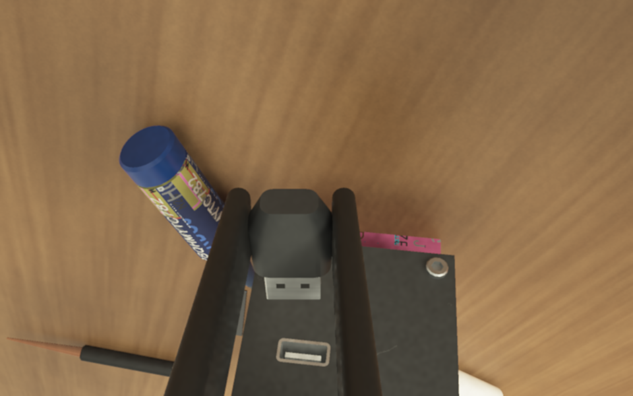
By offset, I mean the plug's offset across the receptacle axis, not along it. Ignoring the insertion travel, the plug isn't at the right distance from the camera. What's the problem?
It's too far from the camera.
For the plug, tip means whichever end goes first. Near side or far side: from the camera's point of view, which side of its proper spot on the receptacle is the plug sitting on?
Far side
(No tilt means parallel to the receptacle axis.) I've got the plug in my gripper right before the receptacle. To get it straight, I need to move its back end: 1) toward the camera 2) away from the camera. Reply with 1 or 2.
1
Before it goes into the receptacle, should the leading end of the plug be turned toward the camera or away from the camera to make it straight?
away
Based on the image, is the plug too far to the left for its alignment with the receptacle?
Yes
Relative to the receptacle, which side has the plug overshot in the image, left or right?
Left
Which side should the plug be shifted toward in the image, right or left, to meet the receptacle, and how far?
Right, 1.9 mm
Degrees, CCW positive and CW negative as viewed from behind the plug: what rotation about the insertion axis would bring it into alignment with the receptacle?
-6°
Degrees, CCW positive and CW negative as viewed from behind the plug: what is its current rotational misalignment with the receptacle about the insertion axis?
6°
